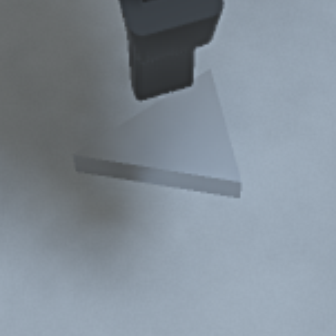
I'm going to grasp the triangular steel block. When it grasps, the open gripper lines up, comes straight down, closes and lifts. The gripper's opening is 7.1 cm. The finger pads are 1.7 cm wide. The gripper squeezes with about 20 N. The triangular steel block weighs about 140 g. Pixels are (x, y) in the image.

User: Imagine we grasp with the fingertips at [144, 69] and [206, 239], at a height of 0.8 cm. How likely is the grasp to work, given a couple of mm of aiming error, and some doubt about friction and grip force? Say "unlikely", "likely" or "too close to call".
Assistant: likely
